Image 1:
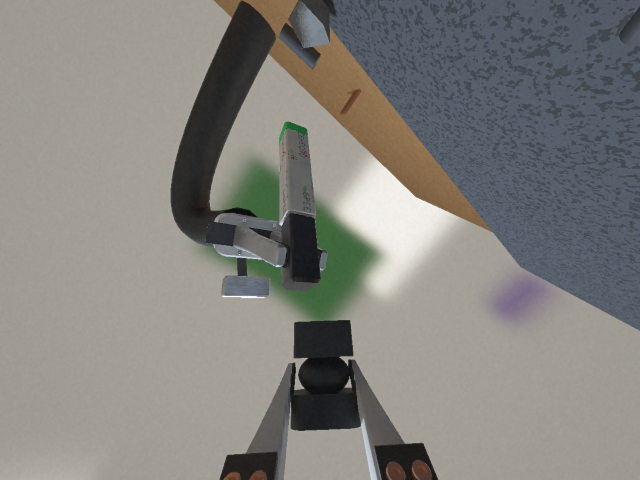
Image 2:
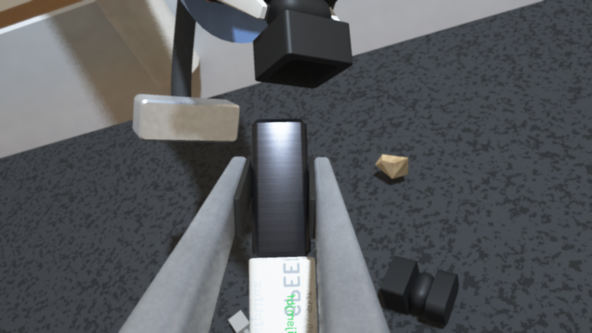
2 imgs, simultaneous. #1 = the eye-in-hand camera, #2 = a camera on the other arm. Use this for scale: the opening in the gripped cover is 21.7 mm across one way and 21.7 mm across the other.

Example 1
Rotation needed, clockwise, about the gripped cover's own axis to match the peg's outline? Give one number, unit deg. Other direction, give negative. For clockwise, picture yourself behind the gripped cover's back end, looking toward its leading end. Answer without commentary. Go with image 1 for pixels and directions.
27

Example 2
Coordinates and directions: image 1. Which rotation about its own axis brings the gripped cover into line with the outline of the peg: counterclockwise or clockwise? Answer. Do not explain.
clockwise

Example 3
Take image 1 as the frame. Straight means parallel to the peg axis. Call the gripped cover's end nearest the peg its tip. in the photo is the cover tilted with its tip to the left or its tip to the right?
right

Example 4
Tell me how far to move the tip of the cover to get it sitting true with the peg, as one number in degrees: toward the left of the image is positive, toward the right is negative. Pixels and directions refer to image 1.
3°

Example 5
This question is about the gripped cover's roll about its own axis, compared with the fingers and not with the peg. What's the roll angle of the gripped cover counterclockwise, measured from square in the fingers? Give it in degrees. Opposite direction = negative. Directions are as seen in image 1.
0

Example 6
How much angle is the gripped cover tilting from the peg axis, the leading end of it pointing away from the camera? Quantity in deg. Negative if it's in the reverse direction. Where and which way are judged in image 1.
-1
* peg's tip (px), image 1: (301, 286)
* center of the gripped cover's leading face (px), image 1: (322, 324)
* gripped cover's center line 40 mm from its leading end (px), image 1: (325, 410)
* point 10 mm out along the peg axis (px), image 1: (302, 302)
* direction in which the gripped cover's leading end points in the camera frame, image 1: [-0.03, -0.88, 0.47]
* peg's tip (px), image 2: (278, 125)
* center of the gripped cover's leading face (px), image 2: (302, 72)
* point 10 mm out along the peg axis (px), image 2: (278, 100)
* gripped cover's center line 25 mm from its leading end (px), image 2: (298, 14)
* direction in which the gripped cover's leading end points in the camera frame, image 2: [0.07, 0.98, -0.17]
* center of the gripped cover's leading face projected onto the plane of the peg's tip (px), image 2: (304, 128)
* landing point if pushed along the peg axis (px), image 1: (318, 285)

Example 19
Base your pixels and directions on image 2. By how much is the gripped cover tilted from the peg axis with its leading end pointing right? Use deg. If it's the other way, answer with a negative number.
2

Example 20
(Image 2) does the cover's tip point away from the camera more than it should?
yes
